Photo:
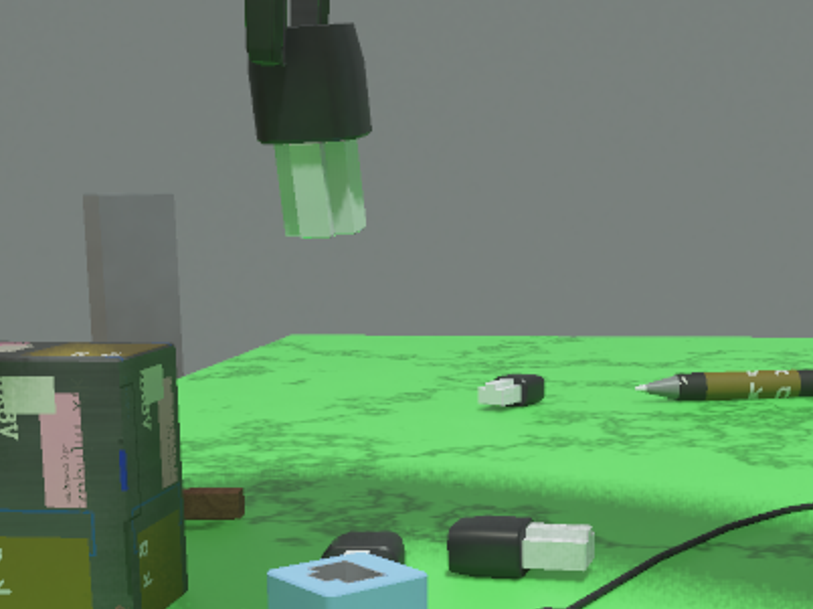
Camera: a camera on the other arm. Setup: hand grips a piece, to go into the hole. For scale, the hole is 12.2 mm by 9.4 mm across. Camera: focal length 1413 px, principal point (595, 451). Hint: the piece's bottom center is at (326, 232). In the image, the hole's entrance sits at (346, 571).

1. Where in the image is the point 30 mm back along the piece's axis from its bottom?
(303, 41)

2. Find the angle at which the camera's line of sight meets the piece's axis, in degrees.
82°

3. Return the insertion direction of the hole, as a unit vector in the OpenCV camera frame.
[0.00, 0.98, 0.18]

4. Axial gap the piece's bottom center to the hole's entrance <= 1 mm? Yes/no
No

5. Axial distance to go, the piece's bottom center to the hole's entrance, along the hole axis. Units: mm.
57 mm

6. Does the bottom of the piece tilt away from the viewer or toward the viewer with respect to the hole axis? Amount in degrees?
Away, 7°

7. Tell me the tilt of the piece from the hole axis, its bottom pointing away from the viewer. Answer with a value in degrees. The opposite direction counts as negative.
7

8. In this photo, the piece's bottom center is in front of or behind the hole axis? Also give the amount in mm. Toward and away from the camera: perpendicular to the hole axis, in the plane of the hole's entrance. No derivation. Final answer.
Behind, 3 mm

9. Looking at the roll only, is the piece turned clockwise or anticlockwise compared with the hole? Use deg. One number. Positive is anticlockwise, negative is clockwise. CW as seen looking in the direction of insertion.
39

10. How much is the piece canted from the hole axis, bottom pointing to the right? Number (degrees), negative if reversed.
5

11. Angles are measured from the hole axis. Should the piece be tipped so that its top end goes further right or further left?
right
